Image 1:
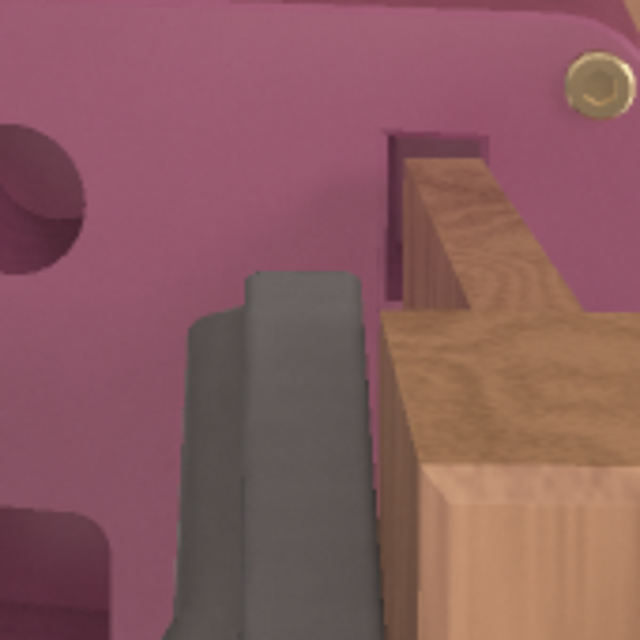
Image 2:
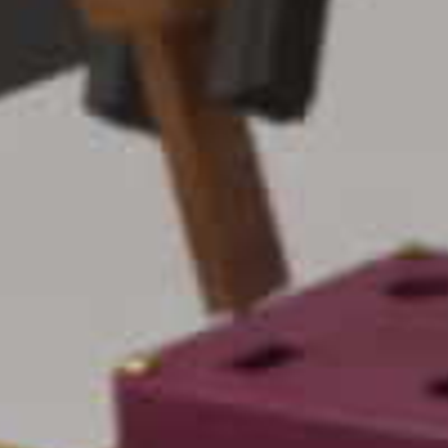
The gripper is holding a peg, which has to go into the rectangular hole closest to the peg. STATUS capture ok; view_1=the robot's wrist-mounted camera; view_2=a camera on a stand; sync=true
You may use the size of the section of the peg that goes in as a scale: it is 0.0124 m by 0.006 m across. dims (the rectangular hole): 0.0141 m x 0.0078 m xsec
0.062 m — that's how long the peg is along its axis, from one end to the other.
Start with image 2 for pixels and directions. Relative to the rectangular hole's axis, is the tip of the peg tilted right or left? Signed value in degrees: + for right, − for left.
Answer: 10.4
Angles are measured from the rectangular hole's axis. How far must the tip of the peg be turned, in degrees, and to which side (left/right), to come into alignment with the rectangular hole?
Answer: 10.4 degrees, left
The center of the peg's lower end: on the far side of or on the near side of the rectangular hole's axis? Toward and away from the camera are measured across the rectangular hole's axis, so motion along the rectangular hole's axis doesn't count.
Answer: near side
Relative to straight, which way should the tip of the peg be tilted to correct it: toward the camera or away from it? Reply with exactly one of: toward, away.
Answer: away
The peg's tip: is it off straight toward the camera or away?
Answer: Toward, by 2.3°.
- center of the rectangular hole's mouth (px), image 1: (432,224)
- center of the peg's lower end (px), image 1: (442,238)
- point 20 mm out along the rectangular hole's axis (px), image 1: (420,325)
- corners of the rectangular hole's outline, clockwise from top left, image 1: (386,138), (480,143), (478,310), (385,303)
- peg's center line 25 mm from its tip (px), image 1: (494,353)
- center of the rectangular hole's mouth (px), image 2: (269,355)
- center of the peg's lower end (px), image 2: (250,301)
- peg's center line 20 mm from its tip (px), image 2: (215,169)
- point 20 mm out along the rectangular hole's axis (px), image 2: (259,221)
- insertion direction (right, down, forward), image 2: [0.04, 0.99, 0.14]
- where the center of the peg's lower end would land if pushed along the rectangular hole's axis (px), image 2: (254,358)
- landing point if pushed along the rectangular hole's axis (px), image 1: (445,200)
